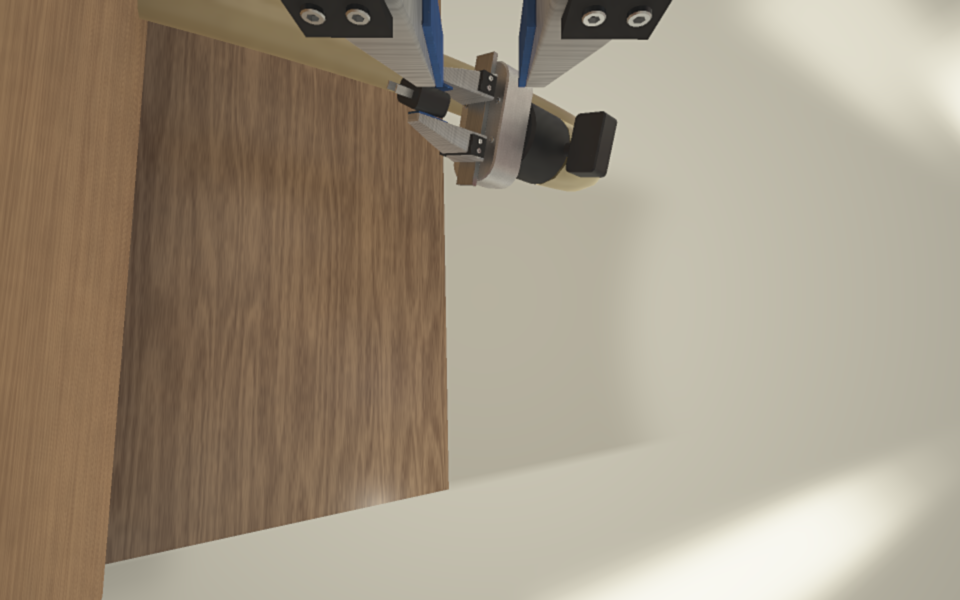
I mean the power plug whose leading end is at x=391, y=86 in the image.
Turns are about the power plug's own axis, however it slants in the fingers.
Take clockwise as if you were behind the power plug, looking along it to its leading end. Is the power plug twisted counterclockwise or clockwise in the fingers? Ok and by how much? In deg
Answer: counterclockwise, 20°
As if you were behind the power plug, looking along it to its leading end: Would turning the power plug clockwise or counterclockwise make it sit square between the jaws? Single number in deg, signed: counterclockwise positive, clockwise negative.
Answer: -20
